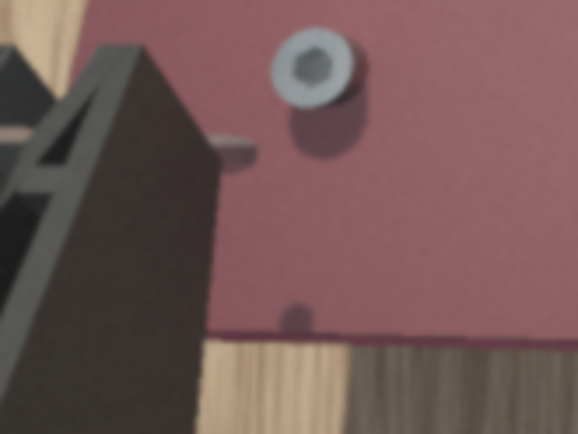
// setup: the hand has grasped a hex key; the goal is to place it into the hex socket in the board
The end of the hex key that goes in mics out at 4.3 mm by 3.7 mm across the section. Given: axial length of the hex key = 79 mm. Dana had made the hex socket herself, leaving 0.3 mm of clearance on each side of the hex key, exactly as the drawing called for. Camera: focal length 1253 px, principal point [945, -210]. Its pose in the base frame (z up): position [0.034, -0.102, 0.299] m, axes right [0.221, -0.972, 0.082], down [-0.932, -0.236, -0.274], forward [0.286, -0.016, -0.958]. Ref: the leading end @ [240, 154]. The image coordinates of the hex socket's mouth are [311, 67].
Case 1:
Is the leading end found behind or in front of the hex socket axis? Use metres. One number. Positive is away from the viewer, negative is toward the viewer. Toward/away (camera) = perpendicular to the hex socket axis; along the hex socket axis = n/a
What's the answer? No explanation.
0.0012

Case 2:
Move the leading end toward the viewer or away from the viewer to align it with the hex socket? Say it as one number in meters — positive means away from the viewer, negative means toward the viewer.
-0.0012
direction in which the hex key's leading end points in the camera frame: [-0.20, 0.27, 0.94]

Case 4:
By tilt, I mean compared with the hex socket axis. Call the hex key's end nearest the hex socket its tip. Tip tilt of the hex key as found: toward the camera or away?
As found, the tip is tilted 7° away from the camera.
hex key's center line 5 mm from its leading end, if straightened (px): [220, 155]
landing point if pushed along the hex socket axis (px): [284, 154]

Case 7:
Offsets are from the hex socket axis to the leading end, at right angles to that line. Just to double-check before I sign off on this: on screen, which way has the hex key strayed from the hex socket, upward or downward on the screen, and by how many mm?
Downward, 10.9 mm

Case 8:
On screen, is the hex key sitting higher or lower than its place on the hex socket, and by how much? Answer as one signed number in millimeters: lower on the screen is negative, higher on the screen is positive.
-10.9 mm

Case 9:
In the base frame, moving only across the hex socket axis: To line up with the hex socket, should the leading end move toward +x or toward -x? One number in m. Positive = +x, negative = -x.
0.0109

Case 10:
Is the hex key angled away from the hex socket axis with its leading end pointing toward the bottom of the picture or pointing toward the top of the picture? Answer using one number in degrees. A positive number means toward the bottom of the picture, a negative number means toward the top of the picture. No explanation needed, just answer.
1

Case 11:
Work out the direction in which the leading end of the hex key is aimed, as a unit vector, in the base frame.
[-0.03, 0.11, -0.99]

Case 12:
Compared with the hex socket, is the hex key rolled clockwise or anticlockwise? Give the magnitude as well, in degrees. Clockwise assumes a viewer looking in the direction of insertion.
anticlockwise, 2 degrees

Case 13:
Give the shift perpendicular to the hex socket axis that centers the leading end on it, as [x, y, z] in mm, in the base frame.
[10.9, 0.5, 0.0]
